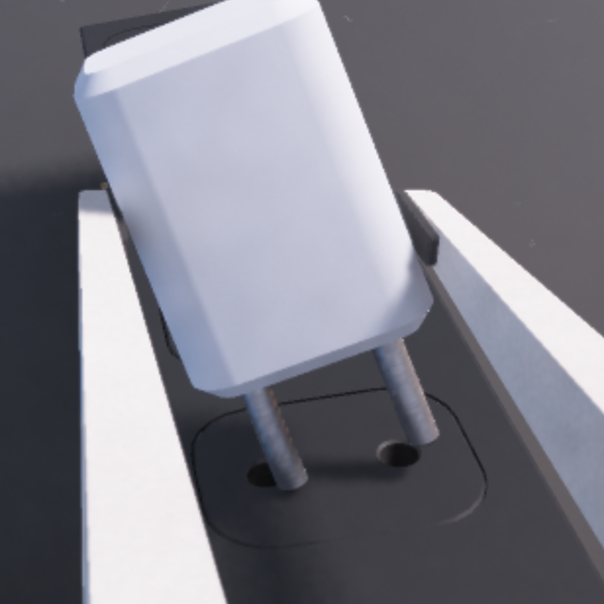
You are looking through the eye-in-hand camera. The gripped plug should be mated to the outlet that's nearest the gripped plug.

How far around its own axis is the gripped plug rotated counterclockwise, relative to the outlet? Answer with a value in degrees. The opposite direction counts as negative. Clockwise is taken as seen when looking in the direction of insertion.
0
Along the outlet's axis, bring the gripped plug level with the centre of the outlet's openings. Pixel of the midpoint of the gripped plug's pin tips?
(360, 478)
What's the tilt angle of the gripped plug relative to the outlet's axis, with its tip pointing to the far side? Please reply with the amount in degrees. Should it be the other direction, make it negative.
-12
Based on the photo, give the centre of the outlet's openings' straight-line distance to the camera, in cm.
21.5 cm
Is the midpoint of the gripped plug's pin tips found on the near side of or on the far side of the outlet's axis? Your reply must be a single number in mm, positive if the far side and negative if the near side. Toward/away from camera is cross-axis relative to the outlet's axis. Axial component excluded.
-4
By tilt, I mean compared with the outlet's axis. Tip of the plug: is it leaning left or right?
Right.
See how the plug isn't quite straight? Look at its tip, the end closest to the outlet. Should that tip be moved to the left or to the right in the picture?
Left
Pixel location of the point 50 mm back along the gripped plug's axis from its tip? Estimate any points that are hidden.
(228, 136)
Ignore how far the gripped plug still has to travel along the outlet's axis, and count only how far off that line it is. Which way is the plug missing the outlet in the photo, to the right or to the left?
It's missing it to the right.
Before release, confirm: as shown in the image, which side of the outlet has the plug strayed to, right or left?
Right
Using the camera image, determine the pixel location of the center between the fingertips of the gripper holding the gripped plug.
(253, 201)
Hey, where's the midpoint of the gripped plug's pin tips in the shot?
(358, 462)
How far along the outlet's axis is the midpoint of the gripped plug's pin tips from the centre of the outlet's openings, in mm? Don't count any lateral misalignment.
3 mm
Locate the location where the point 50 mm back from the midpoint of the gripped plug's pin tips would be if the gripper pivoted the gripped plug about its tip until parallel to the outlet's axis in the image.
(323, 143)
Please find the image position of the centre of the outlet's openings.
(332, 463)
